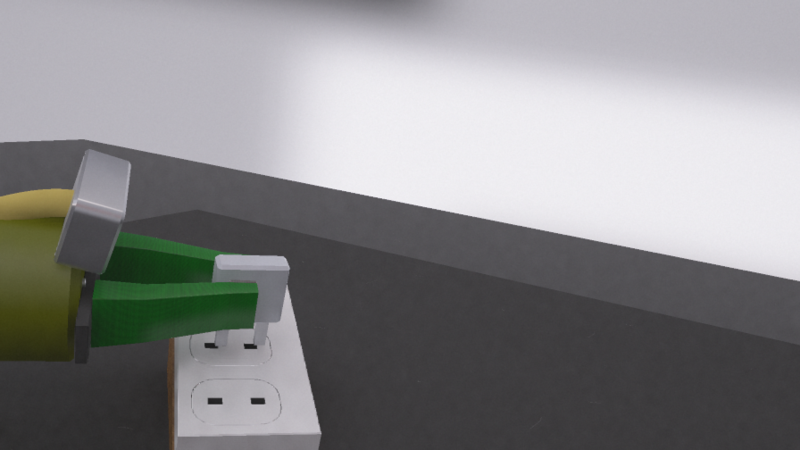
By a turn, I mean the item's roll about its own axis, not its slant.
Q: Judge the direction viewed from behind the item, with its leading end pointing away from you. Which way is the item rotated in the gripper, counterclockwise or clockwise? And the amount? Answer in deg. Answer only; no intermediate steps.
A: 5° counterclockwise
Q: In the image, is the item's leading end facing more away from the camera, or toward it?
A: away
